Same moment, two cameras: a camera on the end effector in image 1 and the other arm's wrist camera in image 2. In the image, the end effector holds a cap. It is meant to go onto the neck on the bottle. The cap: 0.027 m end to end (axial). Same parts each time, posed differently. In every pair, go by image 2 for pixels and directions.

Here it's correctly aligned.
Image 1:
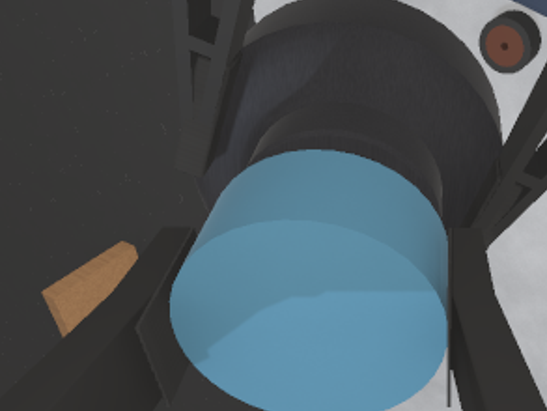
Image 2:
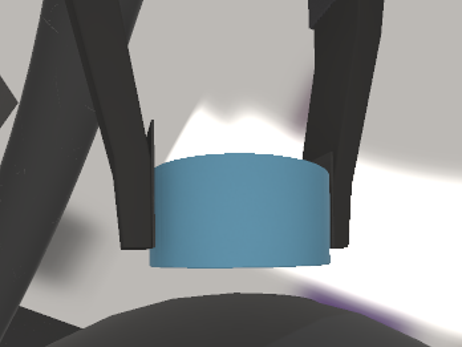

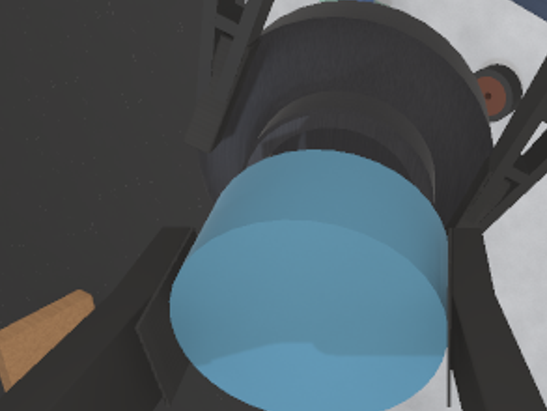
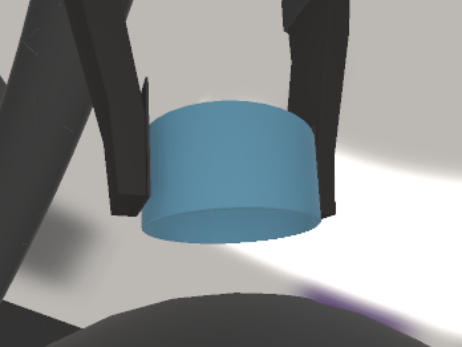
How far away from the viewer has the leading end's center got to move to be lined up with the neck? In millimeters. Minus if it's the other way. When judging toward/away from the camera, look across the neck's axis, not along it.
-1
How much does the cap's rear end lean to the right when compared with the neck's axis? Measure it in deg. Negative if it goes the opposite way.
-2.3
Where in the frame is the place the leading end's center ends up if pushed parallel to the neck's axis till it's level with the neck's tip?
[234, 302]

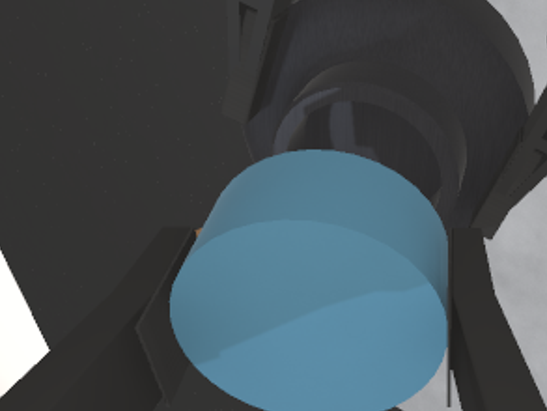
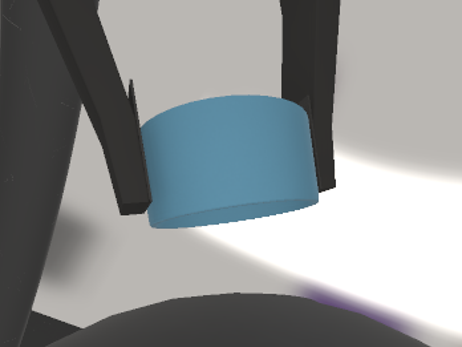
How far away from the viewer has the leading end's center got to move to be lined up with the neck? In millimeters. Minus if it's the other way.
-5
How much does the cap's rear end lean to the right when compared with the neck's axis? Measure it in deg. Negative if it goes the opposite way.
-8.1
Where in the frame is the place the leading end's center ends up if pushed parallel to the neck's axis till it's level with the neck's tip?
[236, 300]

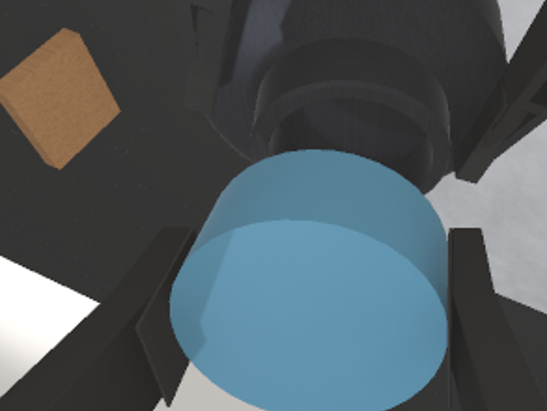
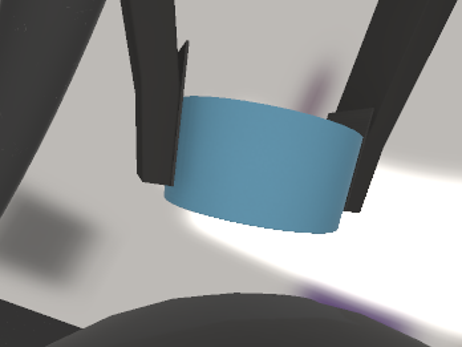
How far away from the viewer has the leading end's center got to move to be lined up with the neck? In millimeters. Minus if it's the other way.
-1
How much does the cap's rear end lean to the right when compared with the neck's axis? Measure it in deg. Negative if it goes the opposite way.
10.9
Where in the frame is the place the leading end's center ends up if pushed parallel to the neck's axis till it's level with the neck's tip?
[253, 302]

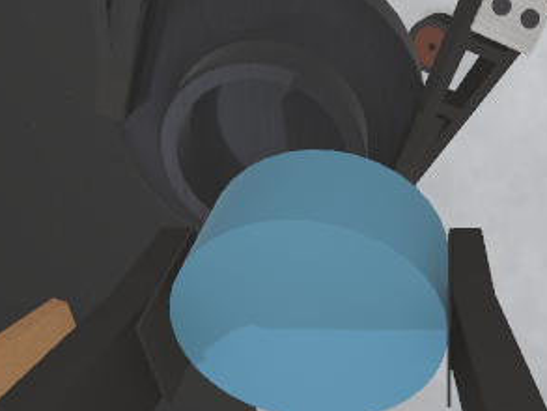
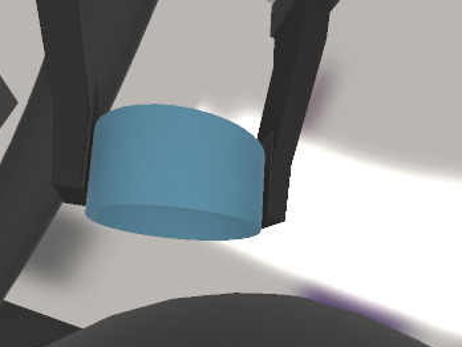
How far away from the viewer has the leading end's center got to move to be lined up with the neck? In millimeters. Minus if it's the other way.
-8
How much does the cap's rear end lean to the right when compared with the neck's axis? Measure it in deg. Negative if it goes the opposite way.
4.3
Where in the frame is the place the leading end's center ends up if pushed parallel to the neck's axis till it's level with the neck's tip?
[179, 301]
